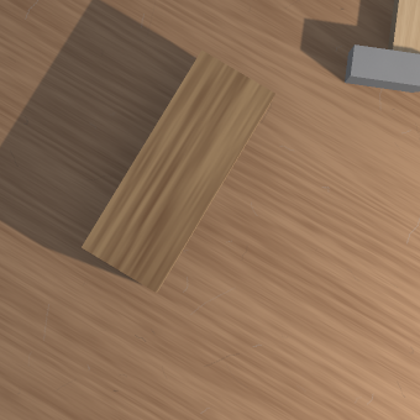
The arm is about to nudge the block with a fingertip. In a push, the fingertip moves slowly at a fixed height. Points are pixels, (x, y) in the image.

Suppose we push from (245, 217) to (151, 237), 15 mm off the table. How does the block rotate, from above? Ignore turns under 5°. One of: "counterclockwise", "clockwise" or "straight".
clockwise
